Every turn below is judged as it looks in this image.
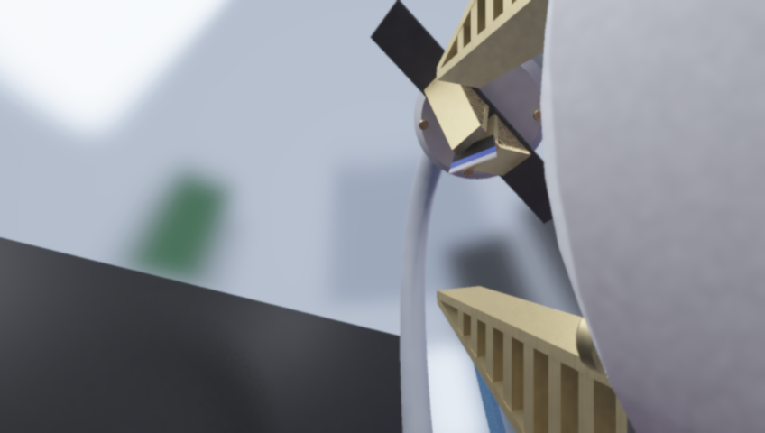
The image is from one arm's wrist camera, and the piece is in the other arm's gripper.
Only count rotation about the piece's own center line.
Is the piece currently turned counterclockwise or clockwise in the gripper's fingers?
clockwise

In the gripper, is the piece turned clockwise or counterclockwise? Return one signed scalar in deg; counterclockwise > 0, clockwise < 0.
-20
